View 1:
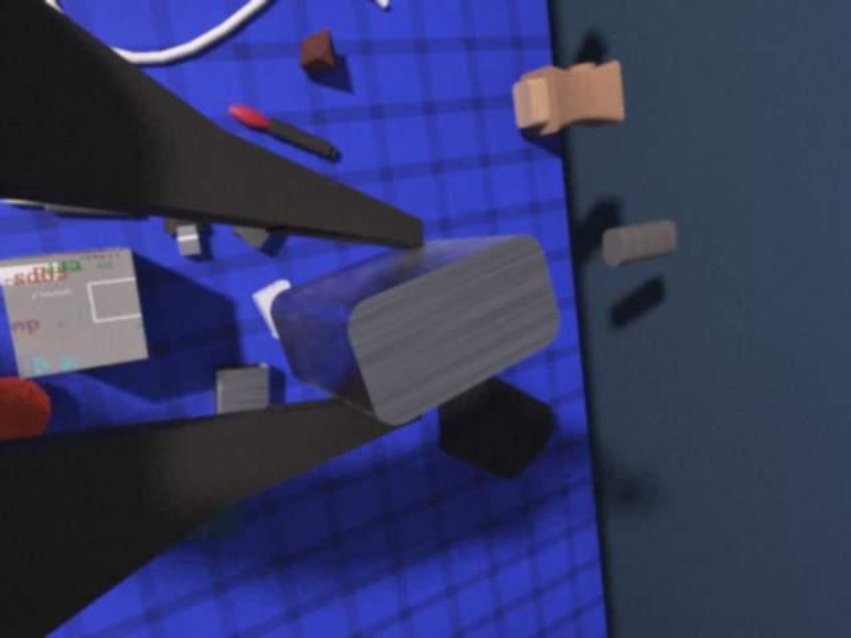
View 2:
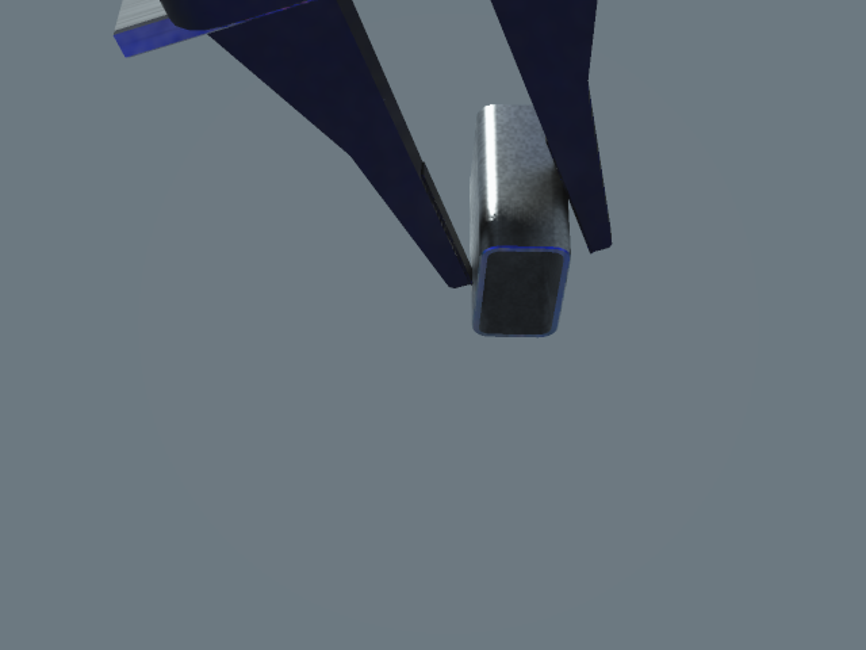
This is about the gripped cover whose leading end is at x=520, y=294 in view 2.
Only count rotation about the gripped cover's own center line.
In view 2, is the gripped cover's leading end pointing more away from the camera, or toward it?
toward

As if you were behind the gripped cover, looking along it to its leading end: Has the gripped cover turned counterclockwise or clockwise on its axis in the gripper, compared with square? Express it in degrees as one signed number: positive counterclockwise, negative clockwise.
22
